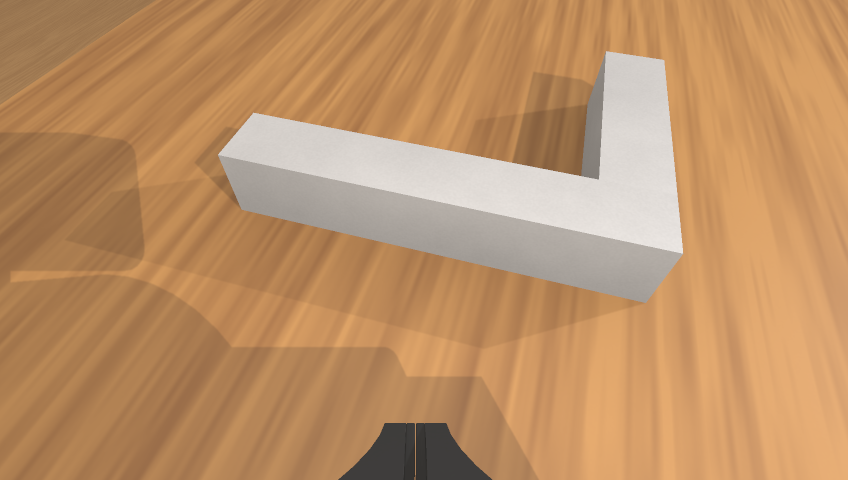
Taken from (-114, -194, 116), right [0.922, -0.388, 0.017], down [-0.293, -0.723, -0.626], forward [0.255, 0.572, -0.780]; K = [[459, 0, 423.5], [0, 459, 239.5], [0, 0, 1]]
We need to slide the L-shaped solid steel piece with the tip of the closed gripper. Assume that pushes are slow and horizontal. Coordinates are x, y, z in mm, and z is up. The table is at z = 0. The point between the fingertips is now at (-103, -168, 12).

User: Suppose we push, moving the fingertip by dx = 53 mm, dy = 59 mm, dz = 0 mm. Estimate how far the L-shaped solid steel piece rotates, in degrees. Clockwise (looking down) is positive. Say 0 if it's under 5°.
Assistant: 0

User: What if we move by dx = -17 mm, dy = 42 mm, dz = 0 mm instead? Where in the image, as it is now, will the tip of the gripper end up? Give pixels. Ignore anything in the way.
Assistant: (292, 309)
